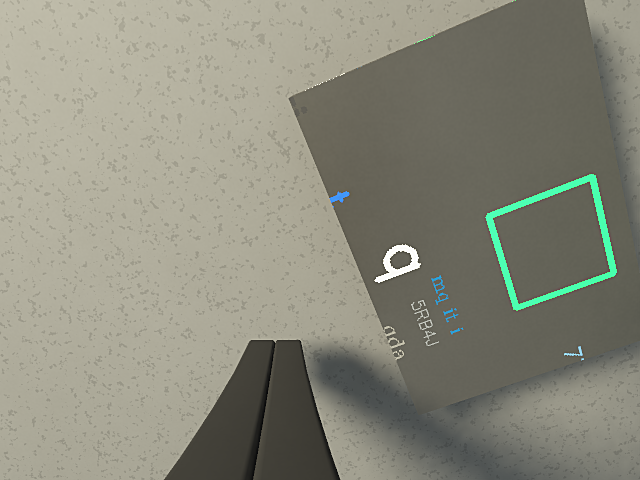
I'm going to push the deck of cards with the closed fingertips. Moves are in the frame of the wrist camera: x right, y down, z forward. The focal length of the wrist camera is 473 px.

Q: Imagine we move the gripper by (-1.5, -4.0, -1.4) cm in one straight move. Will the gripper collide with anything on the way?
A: No
